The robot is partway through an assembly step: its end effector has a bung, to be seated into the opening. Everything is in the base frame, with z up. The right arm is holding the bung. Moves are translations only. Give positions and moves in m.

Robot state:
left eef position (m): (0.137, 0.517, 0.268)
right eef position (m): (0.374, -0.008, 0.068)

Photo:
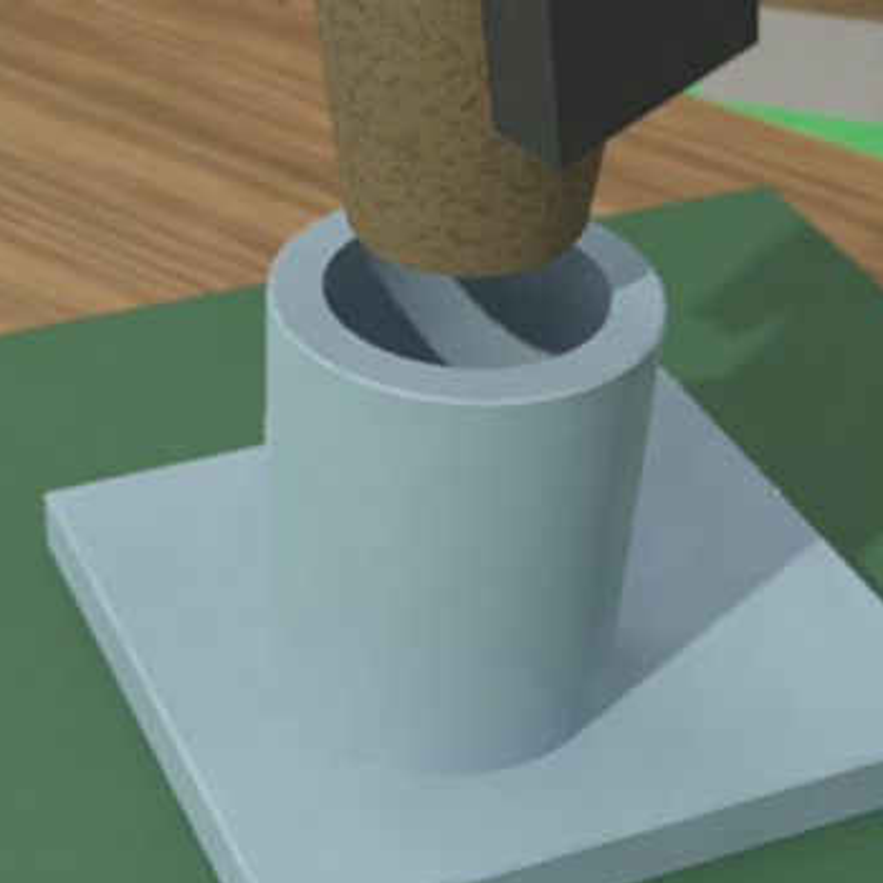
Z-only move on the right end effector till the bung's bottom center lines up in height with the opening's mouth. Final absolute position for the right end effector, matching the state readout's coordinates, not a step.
(0.374, -0.008, 0.060)
